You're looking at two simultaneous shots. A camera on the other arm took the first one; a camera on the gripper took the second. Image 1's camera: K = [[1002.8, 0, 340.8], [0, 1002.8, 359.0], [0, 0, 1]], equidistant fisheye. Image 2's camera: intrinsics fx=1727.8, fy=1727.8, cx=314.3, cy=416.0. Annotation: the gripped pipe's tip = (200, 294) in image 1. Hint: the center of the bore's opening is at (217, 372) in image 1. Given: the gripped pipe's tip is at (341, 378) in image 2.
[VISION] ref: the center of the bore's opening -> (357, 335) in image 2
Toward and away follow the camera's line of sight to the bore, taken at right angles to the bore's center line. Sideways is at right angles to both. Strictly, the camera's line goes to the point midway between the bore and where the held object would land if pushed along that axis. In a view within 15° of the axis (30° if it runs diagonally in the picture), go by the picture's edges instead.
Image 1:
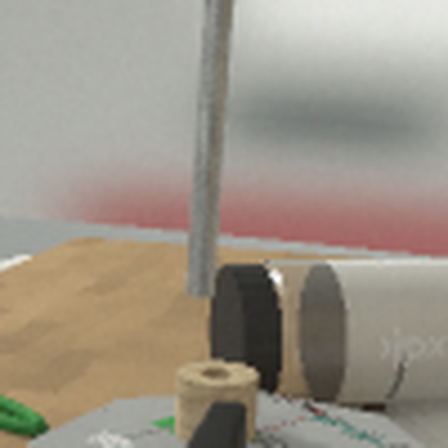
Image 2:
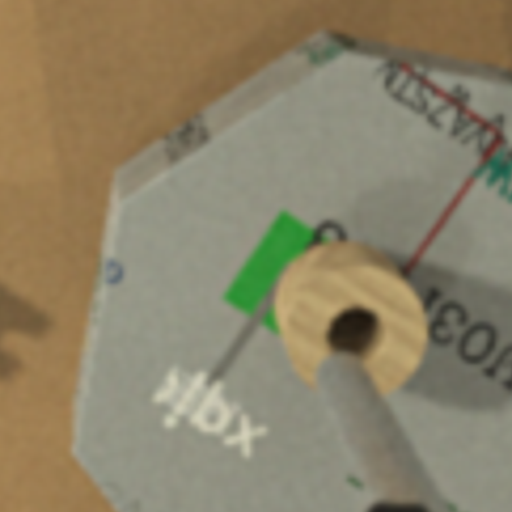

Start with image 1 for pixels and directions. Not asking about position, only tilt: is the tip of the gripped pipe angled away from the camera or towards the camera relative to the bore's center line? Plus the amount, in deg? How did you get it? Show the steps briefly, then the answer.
If it were straight, the gripped pipe would be seen about 78° from end-on
It's seen about 80° from end-on
Its tail end leans 80 - 78 = 2° away from the camera, so its tip points towards the camera
So: Towards, 2°

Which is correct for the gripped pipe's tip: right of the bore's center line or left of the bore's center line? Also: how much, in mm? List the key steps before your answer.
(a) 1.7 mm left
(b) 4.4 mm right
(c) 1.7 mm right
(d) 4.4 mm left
Tip at (200, 294), bore at (217, 372)
Gap along the axis ≈ 17.8 mm
Pushed straight in, it lands at (198, 370)
Its miss has a component of 19.2 px left
Scale that way ≈ 4.37 px/mm
Offset = 19.2 / 4.37 = 4.4 mm
So: d

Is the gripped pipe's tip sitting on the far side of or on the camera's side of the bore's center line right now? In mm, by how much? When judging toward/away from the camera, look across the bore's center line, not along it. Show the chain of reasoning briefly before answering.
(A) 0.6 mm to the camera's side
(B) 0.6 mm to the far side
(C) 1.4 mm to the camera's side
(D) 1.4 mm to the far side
Image 1: tip at (200, 294), bore at (217, 372)
Image 2: tip at (341, 378), bore at (357, 335)
Let g be the gap along the axis, d the offset away from image 1's camera, and s the offset to the right in image 1
s ≈ -4.4 mm
In image 1 it looks 17.4 mm out along the axis: 0.96 g + 0.29 d = 17.4
In image 2 it looks 3.7 mm out along the axis: 0.32 g - 0.93 d + 0.16 s = 3.7
Solving: g = 17.7 mm, d = 1.4 mm
So: D

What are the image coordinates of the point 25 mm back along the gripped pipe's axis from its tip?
(206, 183)

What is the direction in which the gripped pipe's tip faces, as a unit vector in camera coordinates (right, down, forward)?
[-0.08, 0.97, 0.23]

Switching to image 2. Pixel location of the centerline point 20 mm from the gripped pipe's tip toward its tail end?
(366, 425)

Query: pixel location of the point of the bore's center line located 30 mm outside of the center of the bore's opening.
(394, 409)

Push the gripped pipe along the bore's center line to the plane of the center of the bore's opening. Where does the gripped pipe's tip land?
(322, 336)
